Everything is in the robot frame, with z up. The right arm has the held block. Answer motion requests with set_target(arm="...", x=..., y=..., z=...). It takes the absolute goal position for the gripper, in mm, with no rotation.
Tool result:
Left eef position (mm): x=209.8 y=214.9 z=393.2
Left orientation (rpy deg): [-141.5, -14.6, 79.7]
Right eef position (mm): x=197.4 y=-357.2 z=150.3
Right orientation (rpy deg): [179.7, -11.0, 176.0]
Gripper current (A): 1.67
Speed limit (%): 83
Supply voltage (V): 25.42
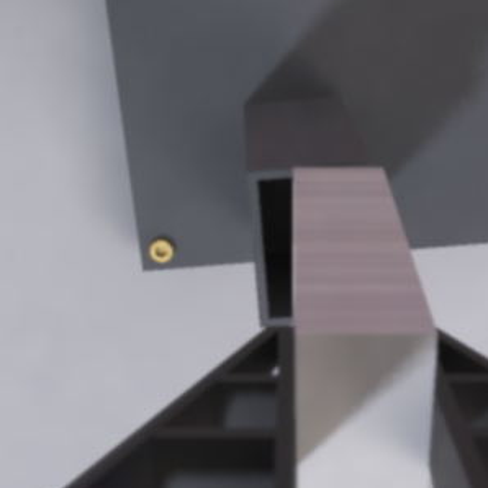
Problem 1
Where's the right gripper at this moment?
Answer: x=197.4 y=-357.2 z=150.3
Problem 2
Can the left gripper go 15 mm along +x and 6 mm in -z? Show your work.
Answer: Now at x=209.8 y=214.9 z=393.2
Move by x=15.0 y=0.0 z=-6.0
x: 209.8 + 15.0 = 224.8
y: 214.9 + 0.0 = 214.9
z: 393.2 - 6.0 = 387.2
Answer: set_target(arm="left", x=224.8, y=214.9, z=387.2)
